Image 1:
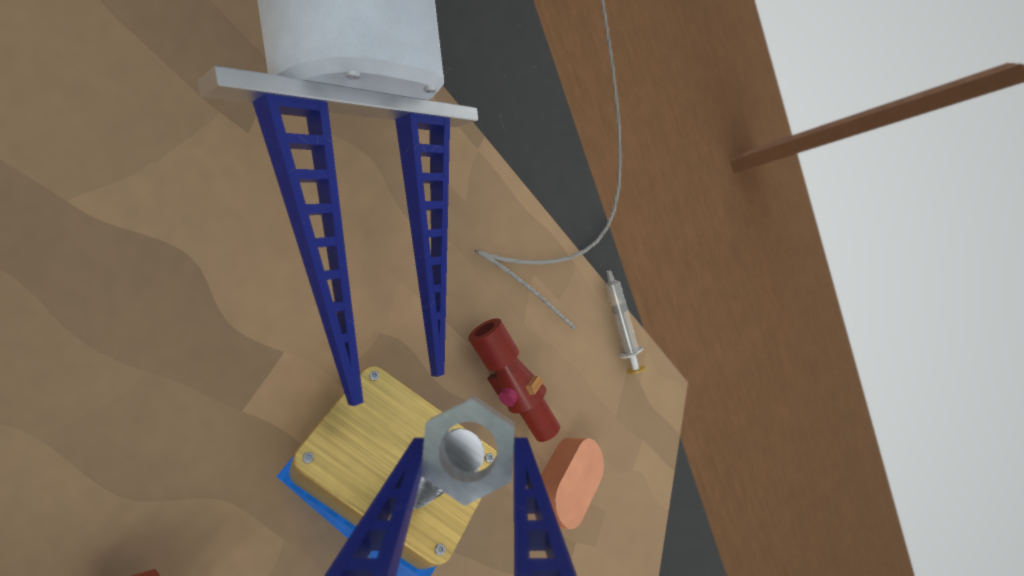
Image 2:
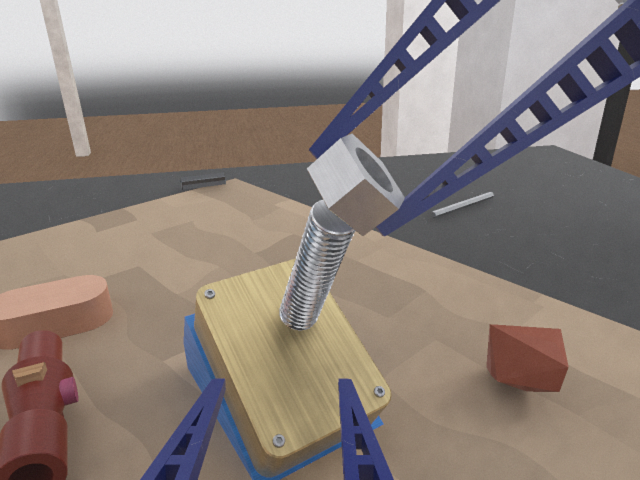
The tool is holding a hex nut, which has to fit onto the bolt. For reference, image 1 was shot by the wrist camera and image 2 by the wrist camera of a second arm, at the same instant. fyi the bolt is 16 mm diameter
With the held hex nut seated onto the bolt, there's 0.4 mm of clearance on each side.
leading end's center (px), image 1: (471, 444)
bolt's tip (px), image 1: (462, 451)
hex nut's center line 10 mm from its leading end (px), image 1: (469, 449)
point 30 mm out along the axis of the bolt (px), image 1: (498, 423)
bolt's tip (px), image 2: (334, 215)
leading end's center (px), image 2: (340, 197)
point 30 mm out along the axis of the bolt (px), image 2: (362, 140)
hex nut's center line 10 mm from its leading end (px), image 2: (365, 177)
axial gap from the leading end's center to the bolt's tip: 7.9 mm
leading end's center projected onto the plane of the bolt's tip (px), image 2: (334, 215)
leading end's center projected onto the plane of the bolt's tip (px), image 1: (463, 450)
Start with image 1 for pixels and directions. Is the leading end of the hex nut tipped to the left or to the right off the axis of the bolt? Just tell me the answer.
right
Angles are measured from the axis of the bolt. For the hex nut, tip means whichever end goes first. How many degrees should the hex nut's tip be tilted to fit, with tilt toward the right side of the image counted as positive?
-22°
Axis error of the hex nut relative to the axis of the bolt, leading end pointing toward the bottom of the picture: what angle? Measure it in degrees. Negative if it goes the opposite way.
-25
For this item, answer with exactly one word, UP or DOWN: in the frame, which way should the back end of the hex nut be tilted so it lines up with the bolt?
UP
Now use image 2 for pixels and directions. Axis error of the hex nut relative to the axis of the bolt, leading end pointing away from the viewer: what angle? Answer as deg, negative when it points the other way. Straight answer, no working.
-20
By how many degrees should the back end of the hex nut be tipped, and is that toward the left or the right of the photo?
29°, toward the left.
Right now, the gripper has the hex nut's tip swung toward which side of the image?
Left
